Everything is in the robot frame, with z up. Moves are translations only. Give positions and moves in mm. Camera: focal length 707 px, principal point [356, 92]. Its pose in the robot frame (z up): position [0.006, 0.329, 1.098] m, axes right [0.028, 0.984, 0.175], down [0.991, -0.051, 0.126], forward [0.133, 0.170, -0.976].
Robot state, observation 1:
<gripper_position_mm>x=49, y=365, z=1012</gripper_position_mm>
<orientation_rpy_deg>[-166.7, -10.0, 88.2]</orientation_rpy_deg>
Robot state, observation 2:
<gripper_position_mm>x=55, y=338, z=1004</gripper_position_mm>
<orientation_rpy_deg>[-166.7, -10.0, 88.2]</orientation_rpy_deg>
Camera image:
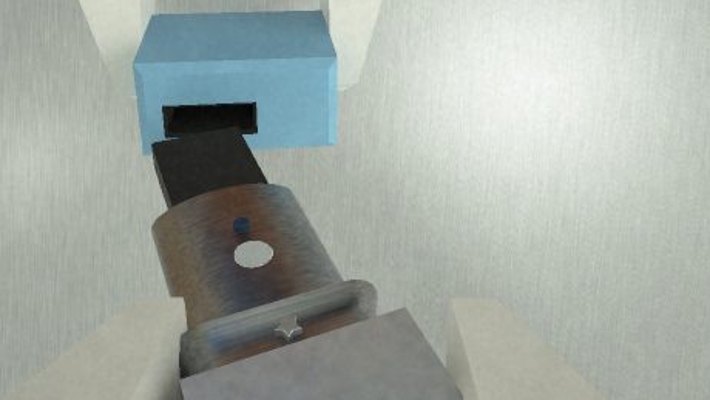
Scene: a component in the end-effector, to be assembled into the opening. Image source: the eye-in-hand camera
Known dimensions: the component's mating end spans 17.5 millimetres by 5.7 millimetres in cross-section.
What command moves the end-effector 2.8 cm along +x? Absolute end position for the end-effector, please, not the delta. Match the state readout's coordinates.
x=83, y=338, z=1004
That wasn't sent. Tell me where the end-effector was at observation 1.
x=49, y=365, z=1012
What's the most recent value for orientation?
[-166.7, -10.0, 88.2]
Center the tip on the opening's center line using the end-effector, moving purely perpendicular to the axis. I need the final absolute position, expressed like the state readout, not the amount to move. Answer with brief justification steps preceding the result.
Now at x=55, y=338, z=1004
Move by x=-3, y=3, z=1
x: 55 - 3 = 52
y: 338 + 3 = 341
z: 1004 + 1 = 1005
Answer: x=52, y=341, z=1005
